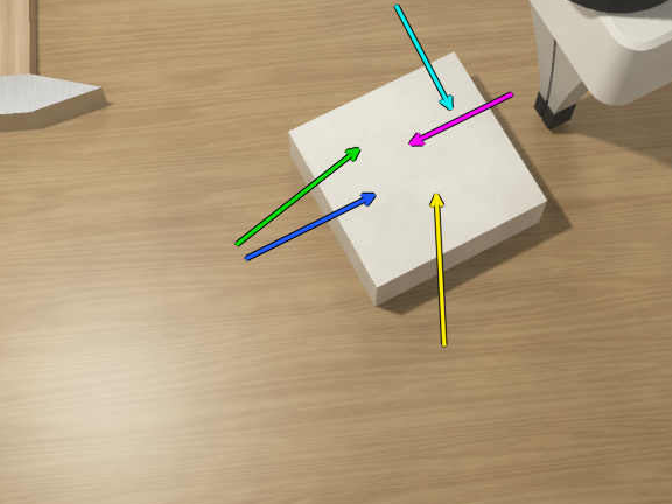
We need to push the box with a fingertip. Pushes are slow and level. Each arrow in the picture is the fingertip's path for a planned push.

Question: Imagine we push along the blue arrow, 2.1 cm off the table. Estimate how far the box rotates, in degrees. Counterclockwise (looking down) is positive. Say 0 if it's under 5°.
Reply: 0
